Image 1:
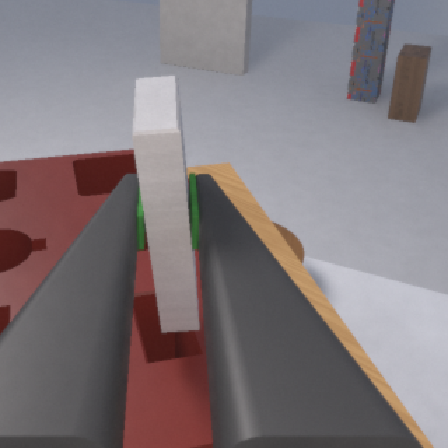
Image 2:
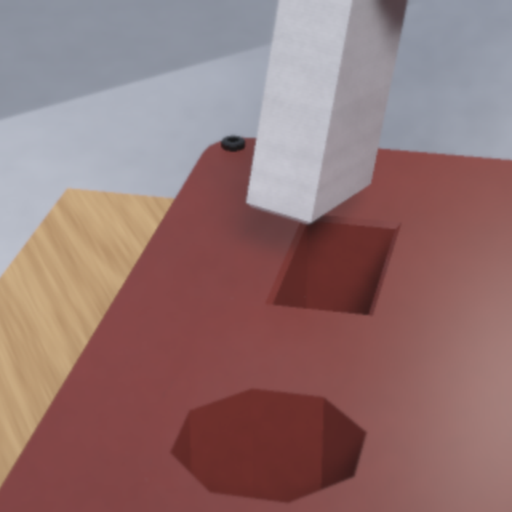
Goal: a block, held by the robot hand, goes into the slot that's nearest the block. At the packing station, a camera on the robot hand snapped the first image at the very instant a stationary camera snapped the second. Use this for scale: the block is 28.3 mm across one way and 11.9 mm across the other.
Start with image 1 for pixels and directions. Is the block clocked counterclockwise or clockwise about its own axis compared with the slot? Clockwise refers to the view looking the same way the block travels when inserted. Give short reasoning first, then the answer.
Across its bottom, its midline runs from [164, 298] to [195, 296]
Matched to the slot, that would run from [164, 301] to [194, 293]
So it's rolled about 13° clockwise
Answer: clockwise

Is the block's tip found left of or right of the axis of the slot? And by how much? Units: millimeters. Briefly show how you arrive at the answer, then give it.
Bottom at [179, 297], slot at [163, 322]
Gap along the axis ≈ 11.0 mm
Pushed straight in, it lands at [179, 323]
Its miss has a component of 16.5 px right
Scale that way ≈ 2.93 px/mm
Offset = 16.5 / 2.93 = 5.6 mm
Answer: 5.6 mm right

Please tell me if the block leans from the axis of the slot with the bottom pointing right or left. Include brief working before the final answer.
Bottom at [179, 297]
50 mm back along its center line: [165, 180]
If it were straight, that would be at [181, 163]
The difference has a component of 15.5 px left
At about 3.41 px/mm, that's 15.5 / 3.41 = 4.5 mm
Its upper end leans asin(4.5 / 50) = 5° that way, so its bottom points right
Answer: right

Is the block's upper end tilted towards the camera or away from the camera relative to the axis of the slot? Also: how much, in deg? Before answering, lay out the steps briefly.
If it were straight, the block would be seen about 51° from end-on
It's seen about 41° from end-on
Its upper end leans 51 - 41 = 10° towards the camera, so its bottom points away from the camera
Answer: 10° towards
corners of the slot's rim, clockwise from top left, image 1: [131, 295], [175, 288], [199, 352], [148, 360]
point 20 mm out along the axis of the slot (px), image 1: [162, 273]
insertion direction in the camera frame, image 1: [0.00, 0.91, 0.41]
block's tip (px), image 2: [310, 197]
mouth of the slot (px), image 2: [336, 261]
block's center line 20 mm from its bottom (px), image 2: [331, 83]
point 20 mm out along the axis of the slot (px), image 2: [340, 156]
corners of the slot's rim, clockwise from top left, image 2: [308, 215], [395, 224], [368, 312], [271, 302]
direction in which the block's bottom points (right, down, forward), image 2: [-0.15, 0.86, 0.49]
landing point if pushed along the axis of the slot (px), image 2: [309, 253]

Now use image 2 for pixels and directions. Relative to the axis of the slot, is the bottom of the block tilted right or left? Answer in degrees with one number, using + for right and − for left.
-9
